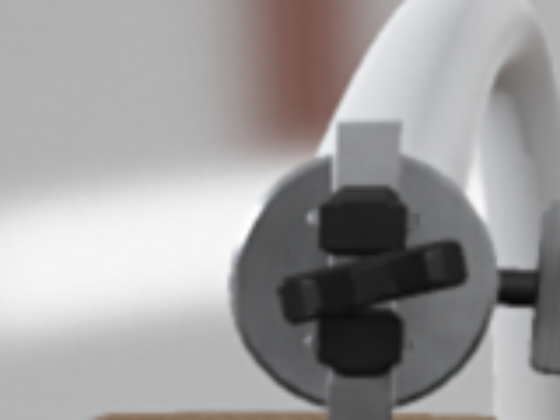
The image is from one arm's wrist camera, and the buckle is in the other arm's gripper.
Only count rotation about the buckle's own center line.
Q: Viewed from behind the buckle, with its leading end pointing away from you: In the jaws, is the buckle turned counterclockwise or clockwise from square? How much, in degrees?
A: Clockwise, 14.3 degrees
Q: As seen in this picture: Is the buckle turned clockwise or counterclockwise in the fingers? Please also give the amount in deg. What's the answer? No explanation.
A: Counterclockwise, 14.3 degrees
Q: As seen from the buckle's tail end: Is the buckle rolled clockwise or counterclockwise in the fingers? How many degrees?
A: Clockwise, 14.3 degrees
